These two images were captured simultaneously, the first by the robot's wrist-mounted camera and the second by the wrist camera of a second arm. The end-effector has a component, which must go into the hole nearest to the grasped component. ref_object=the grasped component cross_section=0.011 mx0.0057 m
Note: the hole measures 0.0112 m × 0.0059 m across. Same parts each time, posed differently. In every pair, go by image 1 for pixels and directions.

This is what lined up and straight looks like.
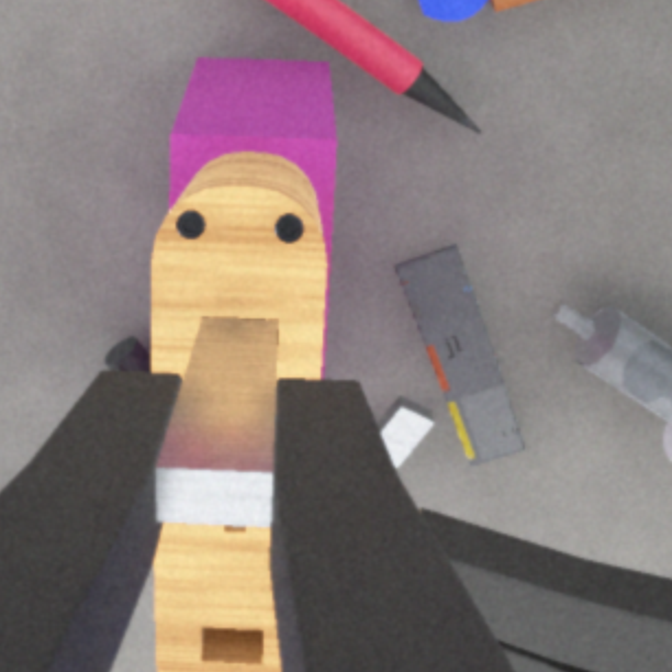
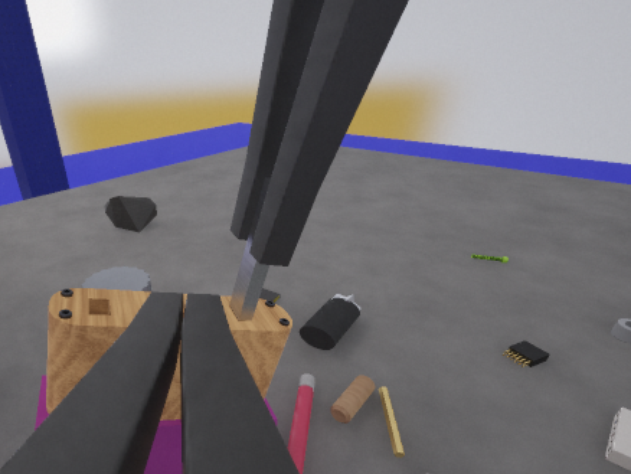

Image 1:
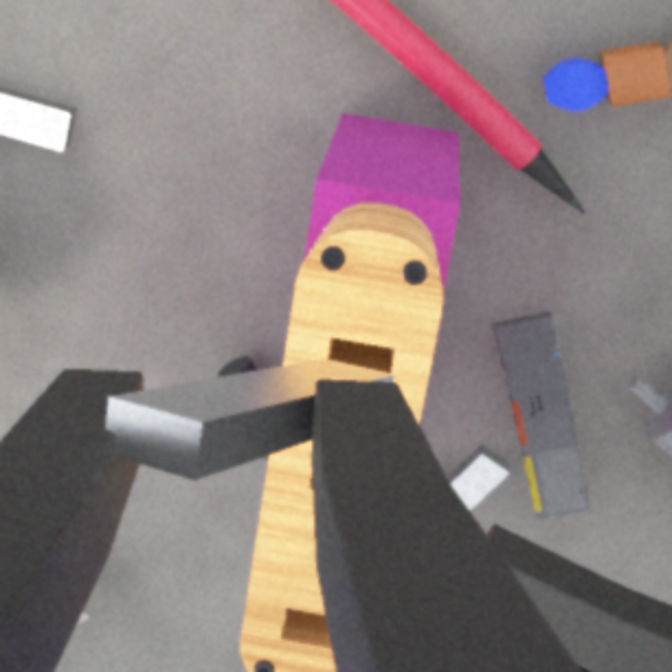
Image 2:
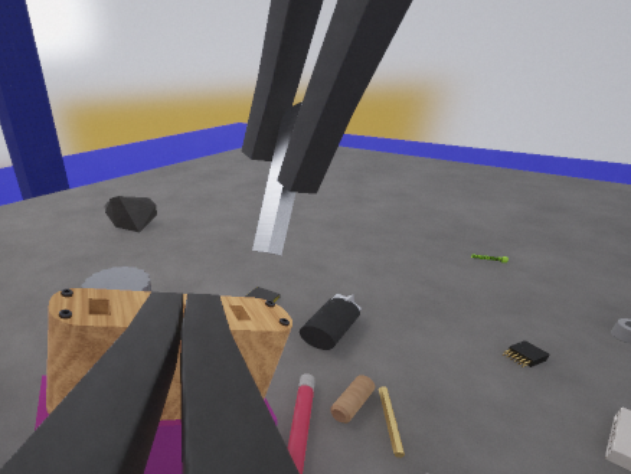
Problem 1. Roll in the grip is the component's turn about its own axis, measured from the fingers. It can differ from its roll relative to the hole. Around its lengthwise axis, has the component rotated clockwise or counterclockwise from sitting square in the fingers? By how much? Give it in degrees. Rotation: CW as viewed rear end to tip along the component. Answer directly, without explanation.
clockwise, 7°
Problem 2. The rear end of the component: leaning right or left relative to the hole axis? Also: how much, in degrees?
left, 20°
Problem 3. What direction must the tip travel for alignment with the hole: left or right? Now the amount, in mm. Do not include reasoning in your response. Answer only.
left, 1 mm
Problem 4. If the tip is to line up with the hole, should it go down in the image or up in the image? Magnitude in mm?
down, 3 mm
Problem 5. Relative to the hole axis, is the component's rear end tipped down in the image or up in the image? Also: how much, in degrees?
up, 9°
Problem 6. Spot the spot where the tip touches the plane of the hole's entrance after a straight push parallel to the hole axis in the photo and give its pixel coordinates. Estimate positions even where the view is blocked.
(364, 341)
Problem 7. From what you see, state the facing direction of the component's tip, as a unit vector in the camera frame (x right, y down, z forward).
[0.47, -0.10, 0.88]

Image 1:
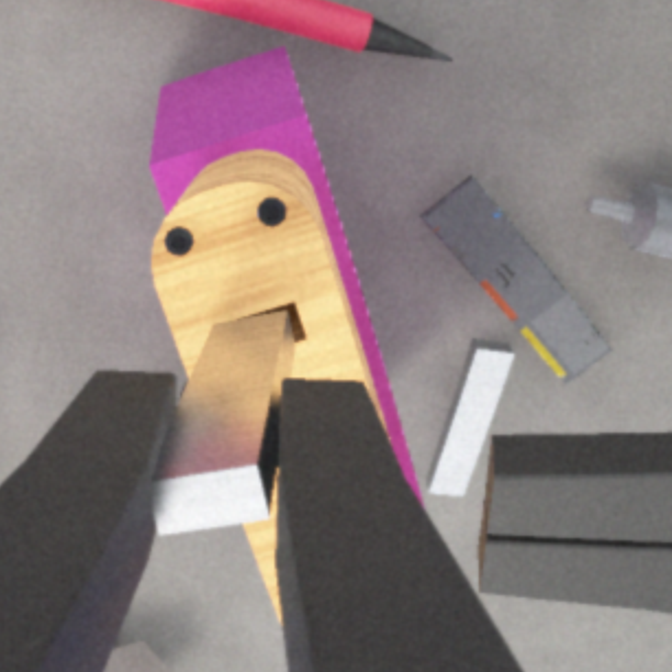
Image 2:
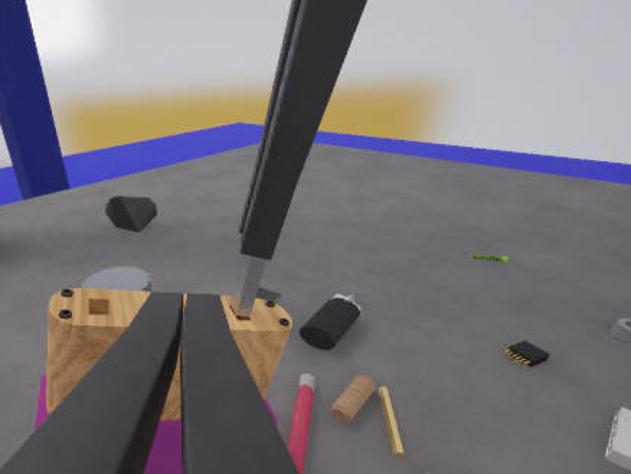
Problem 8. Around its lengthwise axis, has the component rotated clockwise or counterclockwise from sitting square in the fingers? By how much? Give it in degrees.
counterclockwise, 14°
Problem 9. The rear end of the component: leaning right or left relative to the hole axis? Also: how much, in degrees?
left, 3°
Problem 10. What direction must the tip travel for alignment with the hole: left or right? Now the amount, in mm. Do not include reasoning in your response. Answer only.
right, 1 mm
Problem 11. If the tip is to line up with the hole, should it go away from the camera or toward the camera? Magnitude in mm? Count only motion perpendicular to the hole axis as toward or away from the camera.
toward, 1 mm
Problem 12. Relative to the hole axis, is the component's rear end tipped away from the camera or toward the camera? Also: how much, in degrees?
away, 1°
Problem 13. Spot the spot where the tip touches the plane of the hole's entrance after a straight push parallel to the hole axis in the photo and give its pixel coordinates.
(254, 334)
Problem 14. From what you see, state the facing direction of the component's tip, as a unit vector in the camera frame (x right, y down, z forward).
[0.08, -0.35, 0.93]

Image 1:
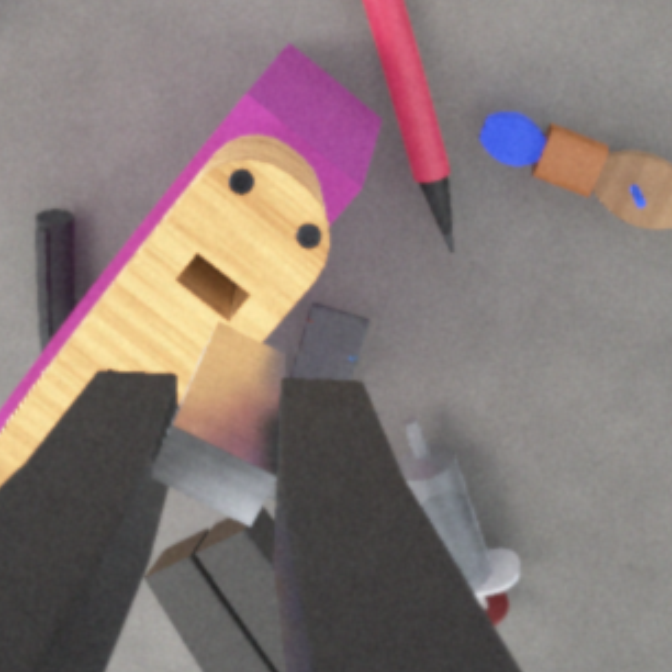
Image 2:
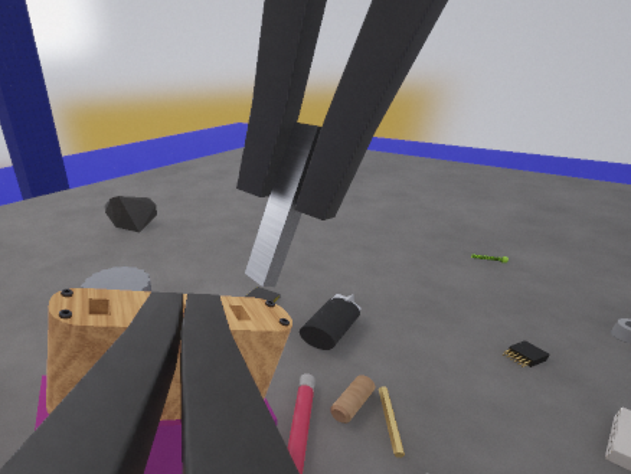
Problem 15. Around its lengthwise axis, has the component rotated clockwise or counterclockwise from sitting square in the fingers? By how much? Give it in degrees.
clockwise, 25°
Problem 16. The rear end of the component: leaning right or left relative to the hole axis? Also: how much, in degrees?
left, 2°
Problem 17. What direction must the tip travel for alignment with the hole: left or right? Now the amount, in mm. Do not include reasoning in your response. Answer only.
left, 7 mm
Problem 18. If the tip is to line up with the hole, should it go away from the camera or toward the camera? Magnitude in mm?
toward, 4 mm
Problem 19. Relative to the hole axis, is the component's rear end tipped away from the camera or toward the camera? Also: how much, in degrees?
toward, 5°
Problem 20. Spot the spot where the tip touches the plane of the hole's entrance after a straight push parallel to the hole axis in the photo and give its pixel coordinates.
(248, 319)
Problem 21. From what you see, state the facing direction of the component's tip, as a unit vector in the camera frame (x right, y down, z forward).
[0.04, -0.25, 0.97]
